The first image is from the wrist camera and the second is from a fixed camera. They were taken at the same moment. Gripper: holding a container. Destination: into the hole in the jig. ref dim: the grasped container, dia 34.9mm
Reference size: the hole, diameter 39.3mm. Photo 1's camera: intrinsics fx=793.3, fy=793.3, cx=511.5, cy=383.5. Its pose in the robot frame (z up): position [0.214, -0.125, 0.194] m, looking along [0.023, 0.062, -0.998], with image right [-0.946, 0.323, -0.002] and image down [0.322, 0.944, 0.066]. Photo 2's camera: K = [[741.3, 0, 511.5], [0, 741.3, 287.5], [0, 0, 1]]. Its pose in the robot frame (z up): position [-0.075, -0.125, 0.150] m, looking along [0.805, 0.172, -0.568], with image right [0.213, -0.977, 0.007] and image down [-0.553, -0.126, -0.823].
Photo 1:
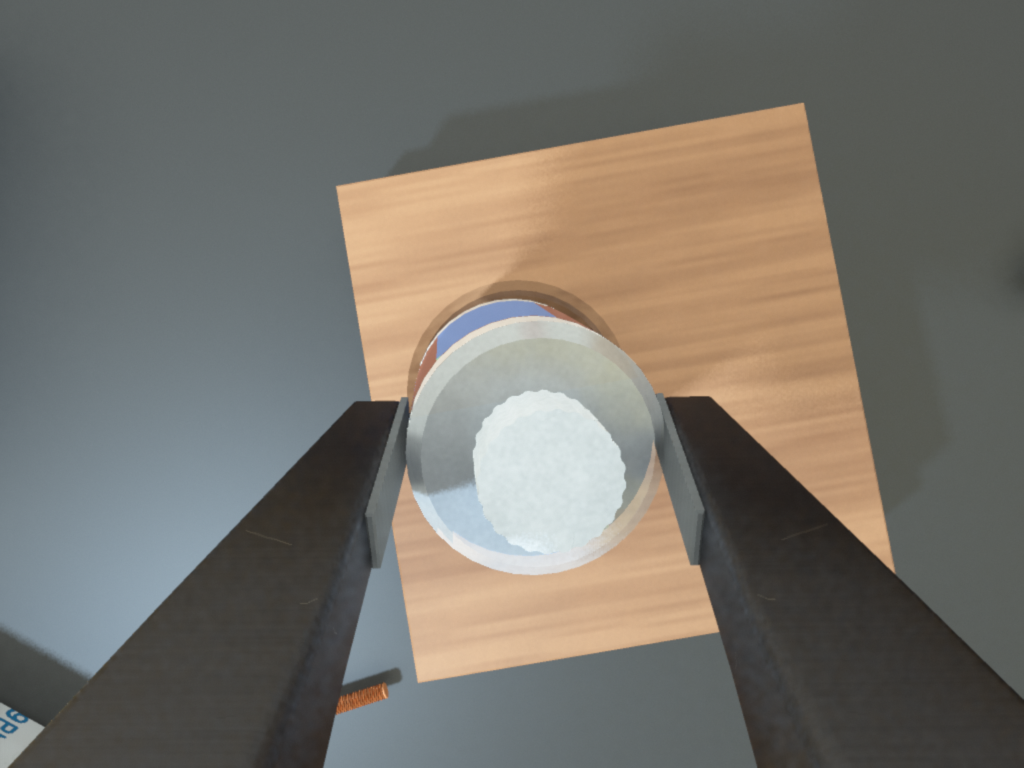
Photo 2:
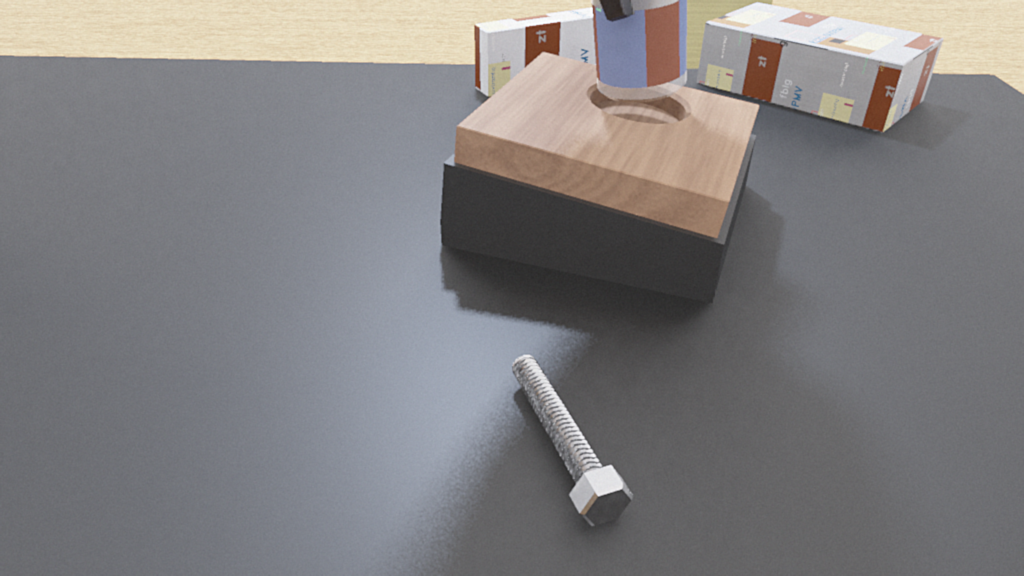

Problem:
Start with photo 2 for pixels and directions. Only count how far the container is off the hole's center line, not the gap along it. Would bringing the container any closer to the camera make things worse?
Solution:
No
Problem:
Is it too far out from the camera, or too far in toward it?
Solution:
Too far out from the camera, 1.4 mm.
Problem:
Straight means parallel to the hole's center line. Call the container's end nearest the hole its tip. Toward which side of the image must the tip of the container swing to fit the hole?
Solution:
Left
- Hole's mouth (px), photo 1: [518, 390]
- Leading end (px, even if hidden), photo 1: [510, 392]
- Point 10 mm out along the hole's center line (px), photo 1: [517, 388]
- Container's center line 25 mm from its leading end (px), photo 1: [524, 423]
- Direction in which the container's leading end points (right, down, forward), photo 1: [-0.09, -0.18, 0.98]
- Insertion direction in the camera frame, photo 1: [0.02, 0.04, 1.00]
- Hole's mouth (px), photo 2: [638, 100]
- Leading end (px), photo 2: [641, 87]
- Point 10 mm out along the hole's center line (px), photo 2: [644, 76]
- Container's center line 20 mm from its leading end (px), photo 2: [639, 36]
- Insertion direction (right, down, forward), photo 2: [-0.11, 0.79, 0.60]
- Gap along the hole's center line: 5.2 mm
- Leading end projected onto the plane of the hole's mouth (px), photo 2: [638, 99]
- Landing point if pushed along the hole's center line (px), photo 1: [511, 393]
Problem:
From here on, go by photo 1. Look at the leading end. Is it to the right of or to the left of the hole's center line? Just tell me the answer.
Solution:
Left
